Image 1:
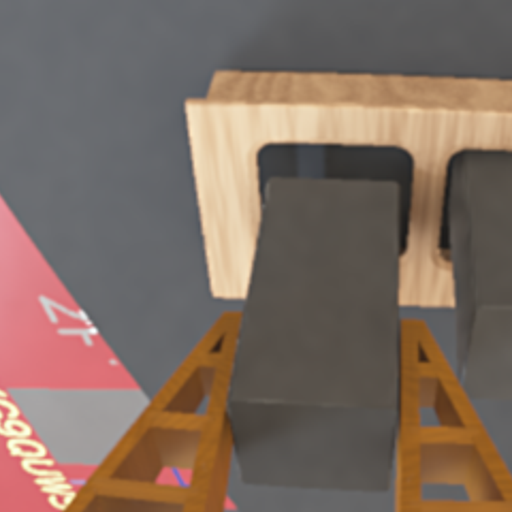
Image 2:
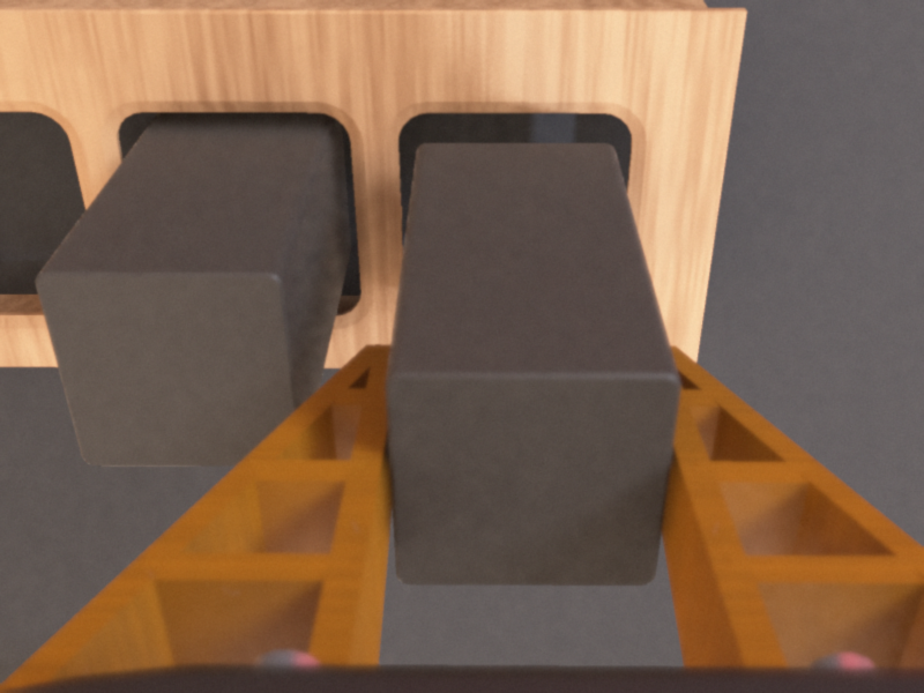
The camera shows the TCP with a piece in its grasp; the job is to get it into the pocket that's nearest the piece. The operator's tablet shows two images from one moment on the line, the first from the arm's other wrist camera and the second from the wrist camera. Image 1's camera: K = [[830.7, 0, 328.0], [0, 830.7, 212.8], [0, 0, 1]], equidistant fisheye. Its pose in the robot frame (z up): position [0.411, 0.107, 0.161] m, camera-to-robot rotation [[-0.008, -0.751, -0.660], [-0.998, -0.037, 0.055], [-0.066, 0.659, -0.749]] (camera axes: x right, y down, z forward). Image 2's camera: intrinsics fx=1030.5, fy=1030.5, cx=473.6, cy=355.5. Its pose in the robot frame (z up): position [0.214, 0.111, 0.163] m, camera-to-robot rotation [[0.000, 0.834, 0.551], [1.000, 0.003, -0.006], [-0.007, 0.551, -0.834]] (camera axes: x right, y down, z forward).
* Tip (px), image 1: x=333, y=227
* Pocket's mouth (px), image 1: x=334, y=207
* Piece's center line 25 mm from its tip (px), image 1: x=326, y=309
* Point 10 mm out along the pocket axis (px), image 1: x=332, y=236
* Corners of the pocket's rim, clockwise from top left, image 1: x=253, y=143, x=416, y=148, x=407, y=264, x=263, y=258
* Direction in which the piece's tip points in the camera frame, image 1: [0.07, -0.66, 0.75]
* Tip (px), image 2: x=513, y=232
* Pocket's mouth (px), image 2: x=513, y=223
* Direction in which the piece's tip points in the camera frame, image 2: [0.01, -0.55, 0.83]
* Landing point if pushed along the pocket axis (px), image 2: x=513, y=216
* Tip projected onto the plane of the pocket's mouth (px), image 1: x=335, y=211
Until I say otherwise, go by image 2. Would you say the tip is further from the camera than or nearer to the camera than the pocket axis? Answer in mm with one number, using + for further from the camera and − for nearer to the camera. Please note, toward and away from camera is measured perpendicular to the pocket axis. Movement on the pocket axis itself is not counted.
-1.3
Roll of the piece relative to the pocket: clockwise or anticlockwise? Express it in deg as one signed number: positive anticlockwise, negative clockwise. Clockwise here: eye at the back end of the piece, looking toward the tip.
0
